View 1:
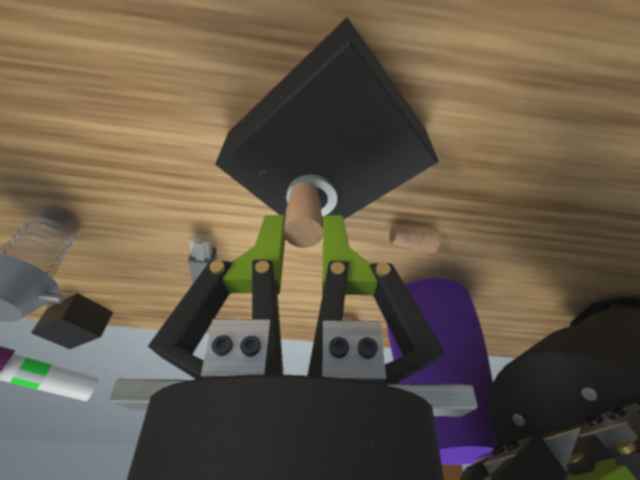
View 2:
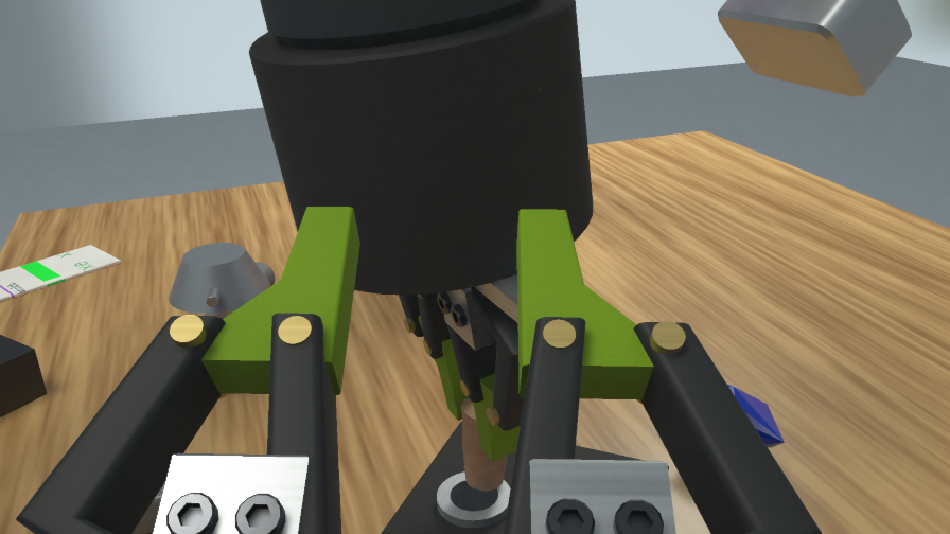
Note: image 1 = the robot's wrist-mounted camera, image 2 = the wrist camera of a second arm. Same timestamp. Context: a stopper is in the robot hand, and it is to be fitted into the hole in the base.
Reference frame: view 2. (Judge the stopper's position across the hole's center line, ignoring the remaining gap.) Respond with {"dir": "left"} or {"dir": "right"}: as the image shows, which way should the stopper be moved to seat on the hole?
{"dir": "left"}

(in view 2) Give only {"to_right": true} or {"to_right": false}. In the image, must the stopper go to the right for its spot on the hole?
{"to_right": false}

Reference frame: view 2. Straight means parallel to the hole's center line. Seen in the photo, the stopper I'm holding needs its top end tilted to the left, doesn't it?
Yes

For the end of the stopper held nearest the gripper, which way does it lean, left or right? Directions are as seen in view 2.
right

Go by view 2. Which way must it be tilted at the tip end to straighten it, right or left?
right

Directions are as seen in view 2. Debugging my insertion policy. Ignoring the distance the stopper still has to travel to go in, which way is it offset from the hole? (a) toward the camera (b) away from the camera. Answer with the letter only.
b
